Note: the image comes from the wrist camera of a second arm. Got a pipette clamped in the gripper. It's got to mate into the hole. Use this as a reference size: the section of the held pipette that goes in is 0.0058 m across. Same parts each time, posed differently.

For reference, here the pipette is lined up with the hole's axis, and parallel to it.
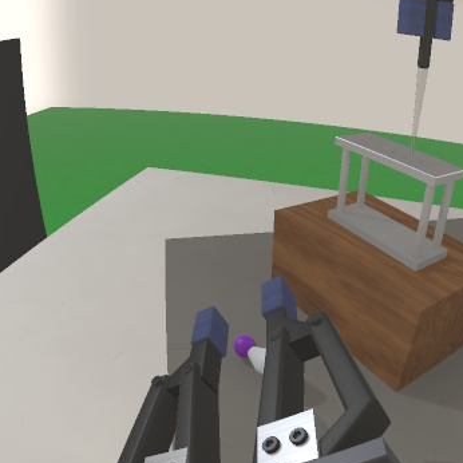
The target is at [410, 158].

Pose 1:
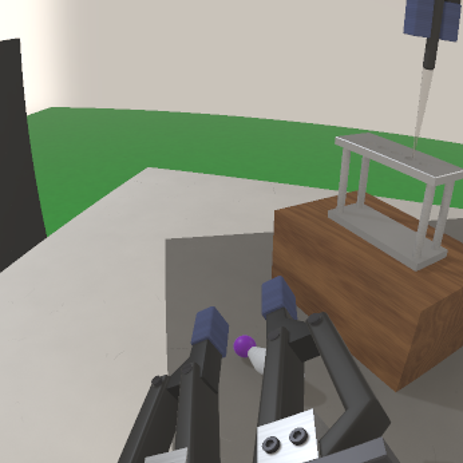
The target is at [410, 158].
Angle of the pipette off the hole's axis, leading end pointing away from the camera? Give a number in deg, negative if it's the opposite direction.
3
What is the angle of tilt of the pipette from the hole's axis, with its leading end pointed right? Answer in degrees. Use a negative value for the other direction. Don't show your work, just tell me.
-2
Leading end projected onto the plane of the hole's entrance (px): [412, 157]

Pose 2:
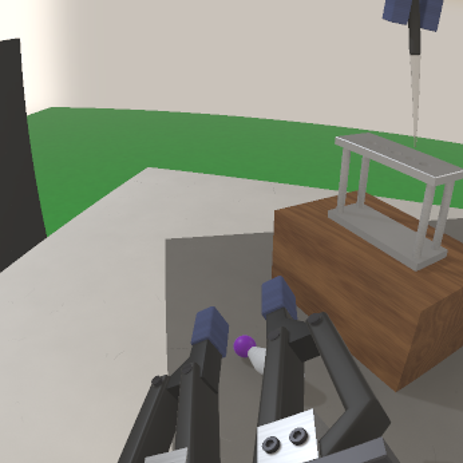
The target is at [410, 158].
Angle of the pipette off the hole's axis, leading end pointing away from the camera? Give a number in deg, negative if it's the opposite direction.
-5
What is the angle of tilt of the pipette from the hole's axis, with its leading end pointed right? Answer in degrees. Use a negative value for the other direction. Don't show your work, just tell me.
7
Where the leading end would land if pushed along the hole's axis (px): [413, 157]

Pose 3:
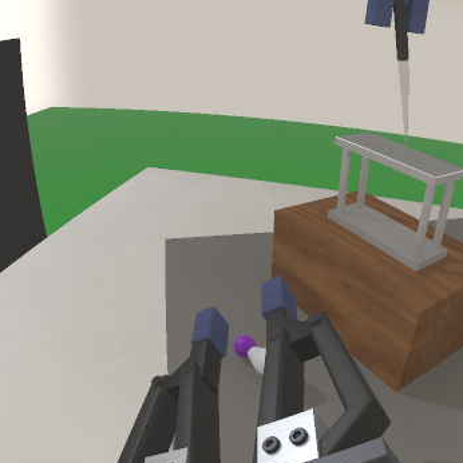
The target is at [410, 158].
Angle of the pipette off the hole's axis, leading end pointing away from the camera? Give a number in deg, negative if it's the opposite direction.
5
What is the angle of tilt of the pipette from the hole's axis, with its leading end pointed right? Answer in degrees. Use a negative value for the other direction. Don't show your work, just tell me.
9
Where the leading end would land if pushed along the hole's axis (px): [405, 154]

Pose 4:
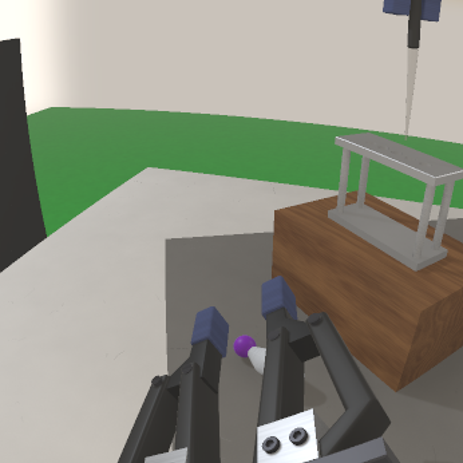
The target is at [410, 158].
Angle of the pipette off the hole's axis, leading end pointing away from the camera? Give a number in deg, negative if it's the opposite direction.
1
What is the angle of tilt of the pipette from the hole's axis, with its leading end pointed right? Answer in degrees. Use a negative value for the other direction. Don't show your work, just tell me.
2
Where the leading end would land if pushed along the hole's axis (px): [403, 157]

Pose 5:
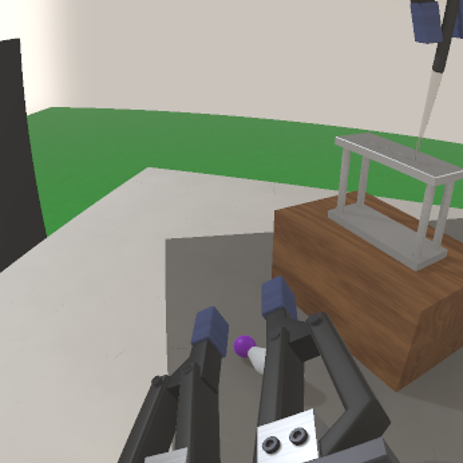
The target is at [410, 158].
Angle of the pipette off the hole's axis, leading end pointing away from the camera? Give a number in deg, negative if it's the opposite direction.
3
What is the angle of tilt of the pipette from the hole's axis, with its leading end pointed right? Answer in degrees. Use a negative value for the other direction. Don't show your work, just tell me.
-6
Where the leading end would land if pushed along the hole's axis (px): [414, 160]

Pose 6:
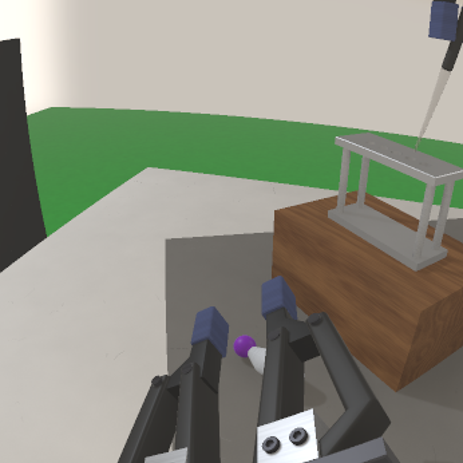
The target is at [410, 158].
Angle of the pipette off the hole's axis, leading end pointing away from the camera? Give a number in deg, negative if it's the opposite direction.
0
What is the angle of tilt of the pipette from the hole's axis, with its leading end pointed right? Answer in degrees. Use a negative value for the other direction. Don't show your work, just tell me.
-13
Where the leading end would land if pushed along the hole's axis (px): [414, 154]

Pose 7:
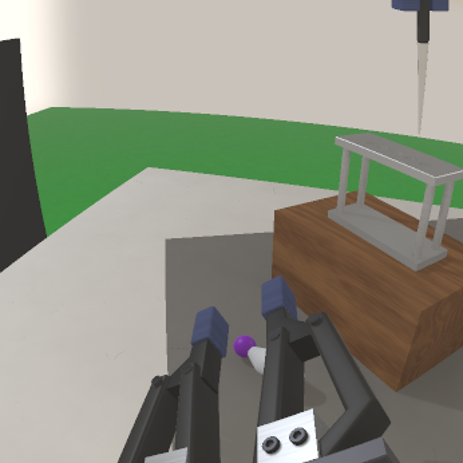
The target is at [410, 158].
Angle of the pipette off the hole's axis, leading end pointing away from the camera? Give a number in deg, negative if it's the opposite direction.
9
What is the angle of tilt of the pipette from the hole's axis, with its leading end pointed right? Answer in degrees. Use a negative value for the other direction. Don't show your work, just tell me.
4
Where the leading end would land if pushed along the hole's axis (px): [414, 159]
